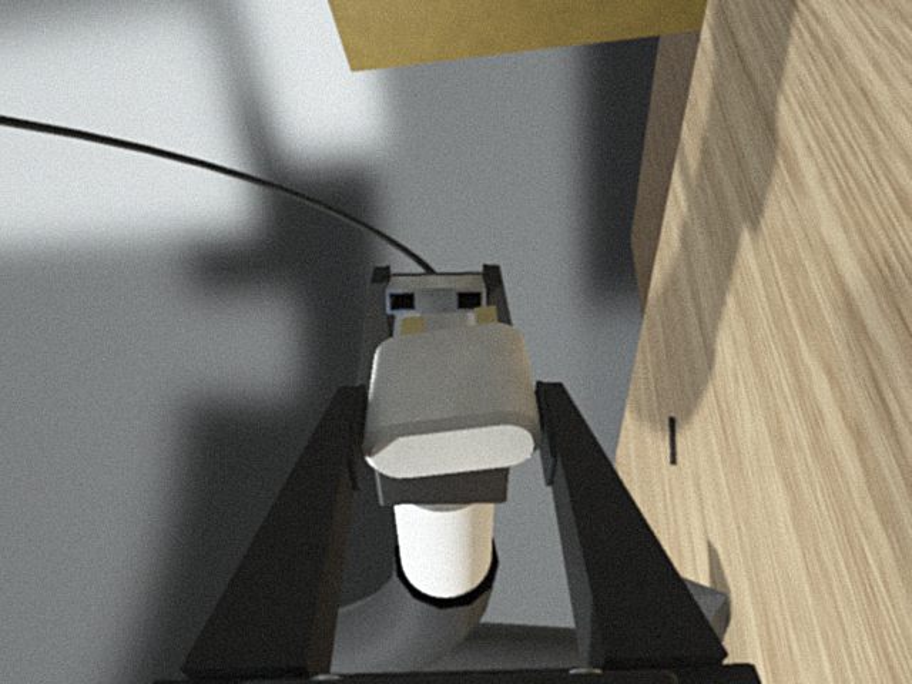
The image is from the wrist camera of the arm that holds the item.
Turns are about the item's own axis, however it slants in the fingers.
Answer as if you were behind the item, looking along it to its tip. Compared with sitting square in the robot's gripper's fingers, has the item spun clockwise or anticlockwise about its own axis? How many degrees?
Anticlockwise, 8.6 degrees

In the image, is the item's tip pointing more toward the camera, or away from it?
Away

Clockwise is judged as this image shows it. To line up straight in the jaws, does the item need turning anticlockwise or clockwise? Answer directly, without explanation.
Clockwise
